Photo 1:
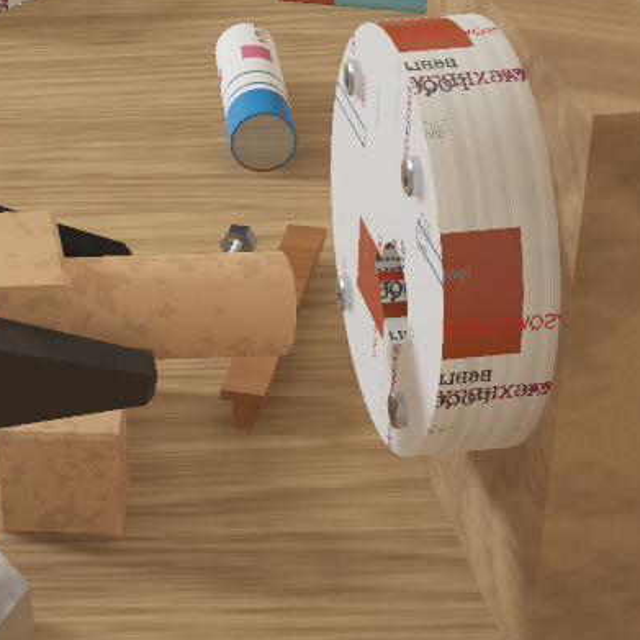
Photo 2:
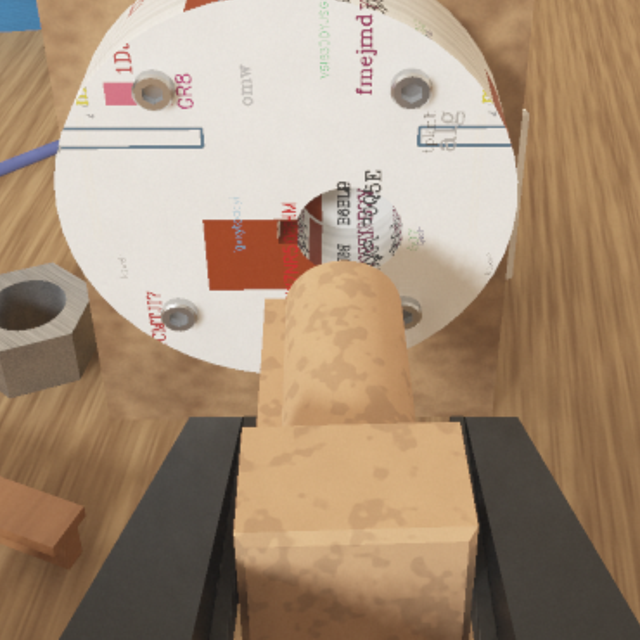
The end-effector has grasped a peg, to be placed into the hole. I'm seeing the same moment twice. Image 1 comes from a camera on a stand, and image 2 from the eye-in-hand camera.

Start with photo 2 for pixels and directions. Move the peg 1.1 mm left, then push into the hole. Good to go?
Not yet. That move goes the wrong way. Tilt the peg's rear end 4.3 degrees away from the camera, pivoting on its tip. Move the peg 1.1 mm right. Then guide it straight in.
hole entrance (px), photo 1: (393, 294)
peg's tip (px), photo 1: (284, 303)
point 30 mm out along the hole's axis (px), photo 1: (214, 310)
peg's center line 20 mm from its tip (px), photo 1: (165, 307)
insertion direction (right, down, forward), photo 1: [1.00, -0.09, 0.04]
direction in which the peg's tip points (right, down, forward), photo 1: [1.00, -0.03, 0.09]
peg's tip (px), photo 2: (342, 307)
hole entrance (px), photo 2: (349, 231)
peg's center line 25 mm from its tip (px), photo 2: (348, 424)
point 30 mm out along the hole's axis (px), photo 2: (351, 361)
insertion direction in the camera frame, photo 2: [-0.01, -0.55, 0.84]
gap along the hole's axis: 18.0 mm
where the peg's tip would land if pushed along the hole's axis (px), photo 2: (342, 234)
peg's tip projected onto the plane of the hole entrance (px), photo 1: (391, 293)
